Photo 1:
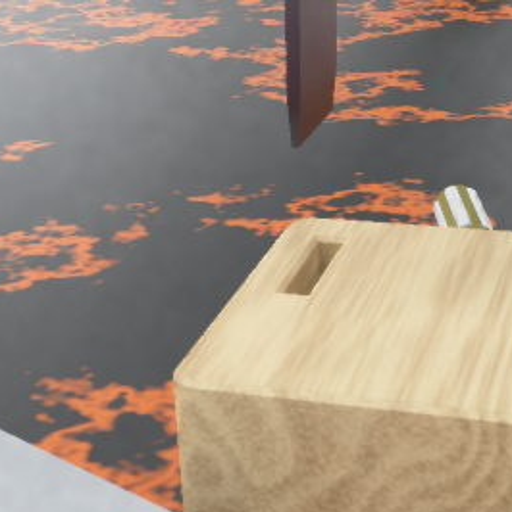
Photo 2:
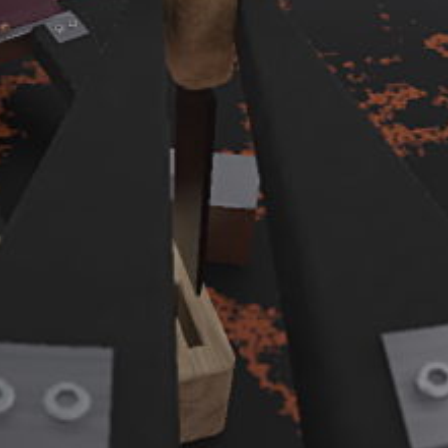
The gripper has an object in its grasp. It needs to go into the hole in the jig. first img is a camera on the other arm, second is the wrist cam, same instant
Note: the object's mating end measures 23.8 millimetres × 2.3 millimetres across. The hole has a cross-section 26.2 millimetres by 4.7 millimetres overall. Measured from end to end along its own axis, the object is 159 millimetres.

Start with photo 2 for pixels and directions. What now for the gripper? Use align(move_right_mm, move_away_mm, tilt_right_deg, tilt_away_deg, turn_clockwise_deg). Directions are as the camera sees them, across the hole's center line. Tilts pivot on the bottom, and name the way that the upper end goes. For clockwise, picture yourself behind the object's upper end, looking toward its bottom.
align(-0.1, 0.5, 0, 0, 0)
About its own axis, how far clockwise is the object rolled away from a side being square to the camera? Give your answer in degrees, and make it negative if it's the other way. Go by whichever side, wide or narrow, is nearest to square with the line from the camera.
-19
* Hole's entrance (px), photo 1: (313, 263)
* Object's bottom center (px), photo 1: (313, 127)
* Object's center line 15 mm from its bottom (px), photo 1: (312, 35)
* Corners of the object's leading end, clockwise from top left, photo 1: (326, 109), (332, 110), (298, 147), (291, 147)
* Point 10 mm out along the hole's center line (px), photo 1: (312, 209)
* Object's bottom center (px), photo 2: (186, 267)
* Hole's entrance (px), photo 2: (183, 313)
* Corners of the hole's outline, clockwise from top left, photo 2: (165, 285), (179, 282), (203, 343), (188, 346)
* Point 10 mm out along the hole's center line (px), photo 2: (184, 294)
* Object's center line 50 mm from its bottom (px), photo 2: (193, 141)
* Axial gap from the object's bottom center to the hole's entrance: 24 mm
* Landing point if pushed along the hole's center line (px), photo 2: (184, 314)
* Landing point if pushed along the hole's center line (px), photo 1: (314, 262)
